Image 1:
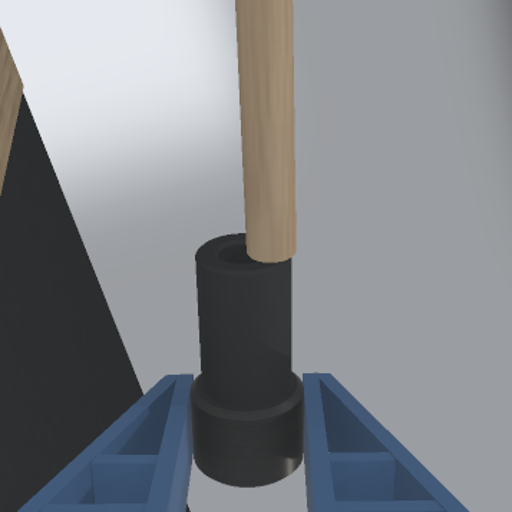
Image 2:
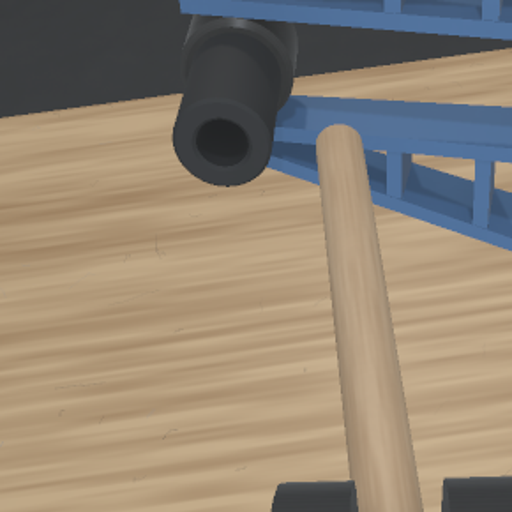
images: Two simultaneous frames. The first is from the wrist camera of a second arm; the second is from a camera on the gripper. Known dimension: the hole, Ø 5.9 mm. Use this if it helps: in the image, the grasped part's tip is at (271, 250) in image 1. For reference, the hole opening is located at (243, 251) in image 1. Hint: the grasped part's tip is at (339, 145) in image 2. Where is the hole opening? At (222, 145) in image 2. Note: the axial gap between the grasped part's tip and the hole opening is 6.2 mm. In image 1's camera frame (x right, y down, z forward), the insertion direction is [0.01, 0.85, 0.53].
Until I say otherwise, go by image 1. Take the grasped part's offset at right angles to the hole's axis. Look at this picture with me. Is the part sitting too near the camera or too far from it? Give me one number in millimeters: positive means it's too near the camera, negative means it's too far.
+13 mm
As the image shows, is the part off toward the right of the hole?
Yes
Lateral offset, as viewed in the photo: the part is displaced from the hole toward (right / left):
Right
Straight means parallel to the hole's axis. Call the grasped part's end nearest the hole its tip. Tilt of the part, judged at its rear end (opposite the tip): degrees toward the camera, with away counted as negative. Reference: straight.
5°
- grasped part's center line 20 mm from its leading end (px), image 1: (265, 54)
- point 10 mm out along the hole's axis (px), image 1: (241, 167)
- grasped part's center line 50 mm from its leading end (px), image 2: (384, 484)
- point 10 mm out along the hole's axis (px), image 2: (212, 191)
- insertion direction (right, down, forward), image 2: [-0.05, -0.67, 0.74]
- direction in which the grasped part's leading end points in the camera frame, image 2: [-0.14, -0.67, 0.73]
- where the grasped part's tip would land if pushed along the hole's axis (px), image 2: (340, 118)
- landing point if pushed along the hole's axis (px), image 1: (272, 305)
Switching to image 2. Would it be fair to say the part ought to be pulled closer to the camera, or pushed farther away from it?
pushed
